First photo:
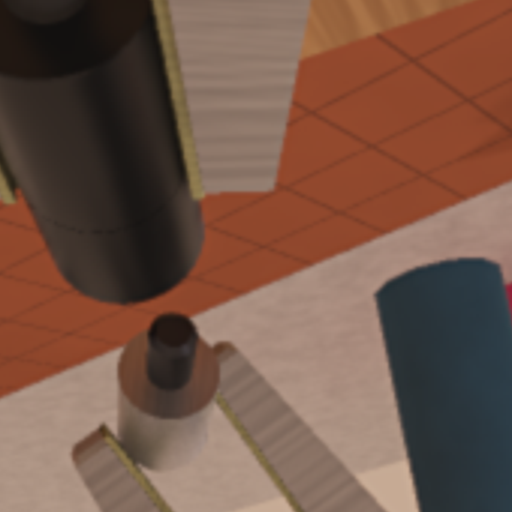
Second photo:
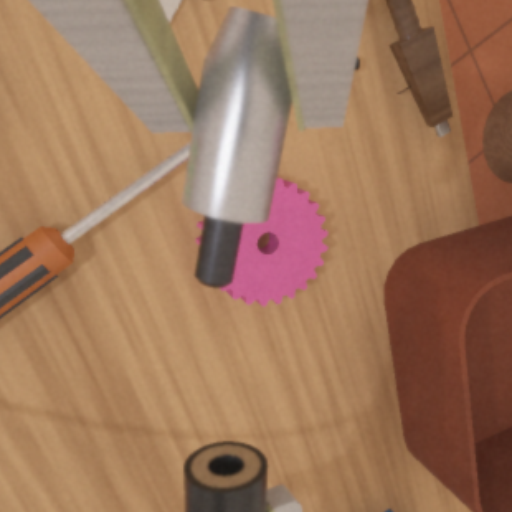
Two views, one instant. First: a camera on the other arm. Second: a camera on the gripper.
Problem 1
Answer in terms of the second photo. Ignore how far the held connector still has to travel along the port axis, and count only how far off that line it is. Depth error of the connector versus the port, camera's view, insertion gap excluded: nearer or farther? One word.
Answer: farther
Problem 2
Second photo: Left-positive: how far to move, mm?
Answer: -2.0 mm
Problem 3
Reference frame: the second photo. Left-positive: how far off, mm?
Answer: 2.0 mm
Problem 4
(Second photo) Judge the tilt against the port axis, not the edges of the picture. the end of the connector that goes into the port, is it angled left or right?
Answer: left
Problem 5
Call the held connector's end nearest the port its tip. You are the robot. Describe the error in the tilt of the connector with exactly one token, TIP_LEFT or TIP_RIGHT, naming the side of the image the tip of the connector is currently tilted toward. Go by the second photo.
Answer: TIP_LEFT
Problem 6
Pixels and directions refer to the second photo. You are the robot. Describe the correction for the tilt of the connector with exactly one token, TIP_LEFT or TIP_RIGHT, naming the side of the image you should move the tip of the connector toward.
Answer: TIP_RIGHT
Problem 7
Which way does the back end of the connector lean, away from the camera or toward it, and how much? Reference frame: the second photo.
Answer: Away from the camera, 2 degrees.
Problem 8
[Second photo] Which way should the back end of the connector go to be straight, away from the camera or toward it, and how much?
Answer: Toward the camera, 2 degrees.
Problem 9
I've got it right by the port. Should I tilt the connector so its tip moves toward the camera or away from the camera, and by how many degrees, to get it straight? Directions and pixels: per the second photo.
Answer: Tip away from the camera, 2°
